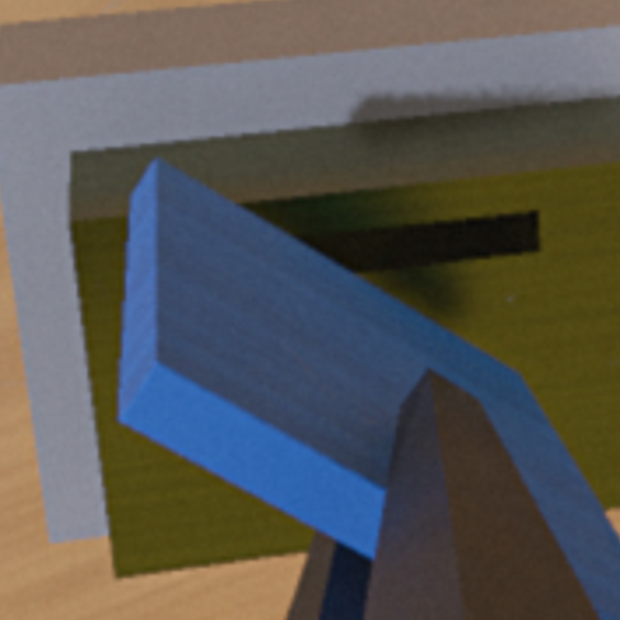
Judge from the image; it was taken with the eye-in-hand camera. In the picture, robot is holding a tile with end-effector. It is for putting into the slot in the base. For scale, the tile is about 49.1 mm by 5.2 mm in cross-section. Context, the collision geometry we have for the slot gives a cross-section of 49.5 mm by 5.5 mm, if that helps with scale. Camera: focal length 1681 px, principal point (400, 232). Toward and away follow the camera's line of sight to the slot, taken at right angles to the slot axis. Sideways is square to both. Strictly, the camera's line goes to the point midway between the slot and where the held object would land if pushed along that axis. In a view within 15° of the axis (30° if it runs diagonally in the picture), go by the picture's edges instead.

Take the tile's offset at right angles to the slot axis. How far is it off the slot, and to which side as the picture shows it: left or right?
2 mm to the left
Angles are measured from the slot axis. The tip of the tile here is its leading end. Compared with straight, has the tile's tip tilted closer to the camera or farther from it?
Farther from the camera.
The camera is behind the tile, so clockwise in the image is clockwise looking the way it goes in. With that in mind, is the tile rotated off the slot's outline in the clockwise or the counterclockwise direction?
It's rotated off in the clockwise direction.
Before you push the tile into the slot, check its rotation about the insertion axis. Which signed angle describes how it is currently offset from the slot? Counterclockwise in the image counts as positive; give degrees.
-37°
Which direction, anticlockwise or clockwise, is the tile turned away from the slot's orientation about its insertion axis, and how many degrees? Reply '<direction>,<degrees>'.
clockwise,37
